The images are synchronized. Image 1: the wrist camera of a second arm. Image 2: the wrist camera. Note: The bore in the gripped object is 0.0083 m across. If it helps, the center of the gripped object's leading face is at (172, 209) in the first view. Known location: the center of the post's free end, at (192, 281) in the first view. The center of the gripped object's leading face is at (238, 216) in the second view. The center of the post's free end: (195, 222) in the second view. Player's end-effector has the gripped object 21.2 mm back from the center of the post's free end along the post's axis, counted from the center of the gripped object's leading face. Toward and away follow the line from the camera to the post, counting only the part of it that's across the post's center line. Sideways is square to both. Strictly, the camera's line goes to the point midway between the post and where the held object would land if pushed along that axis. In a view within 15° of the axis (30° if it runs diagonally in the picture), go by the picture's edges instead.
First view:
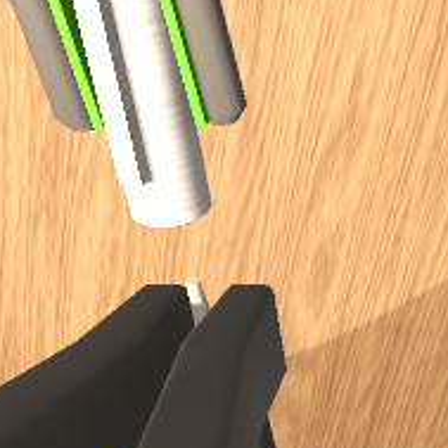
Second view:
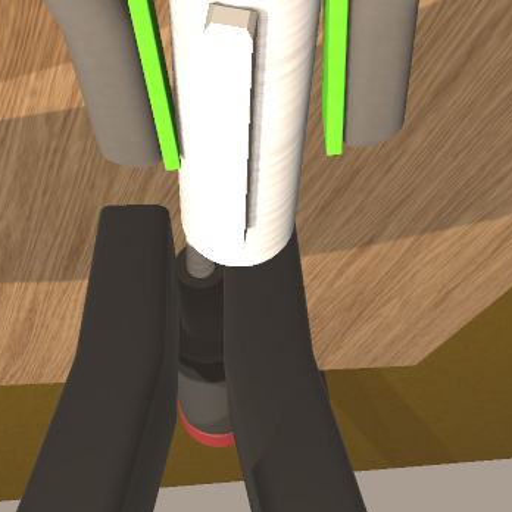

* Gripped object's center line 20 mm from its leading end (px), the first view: (145, 87)
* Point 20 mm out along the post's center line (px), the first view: (164, 181)
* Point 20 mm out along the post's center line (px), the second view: (182, 126)
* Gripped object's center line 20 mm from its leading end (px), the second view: (242, 94)
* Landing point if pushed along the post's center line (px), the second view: (243, 307)
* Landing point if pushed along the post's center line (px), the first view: (203, 319)
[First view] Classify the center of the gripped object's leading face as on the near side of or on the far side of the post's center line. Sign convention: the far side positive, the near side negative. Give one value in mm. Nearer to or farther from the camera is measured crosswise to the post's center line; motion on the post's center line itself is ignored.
-13
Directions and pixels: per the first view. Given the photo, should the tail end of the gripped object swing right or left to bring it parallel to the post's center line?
Left
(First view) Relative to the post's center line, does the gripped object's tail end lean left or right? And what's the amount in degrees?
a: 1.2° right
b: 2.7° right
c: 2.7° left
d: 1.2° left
b
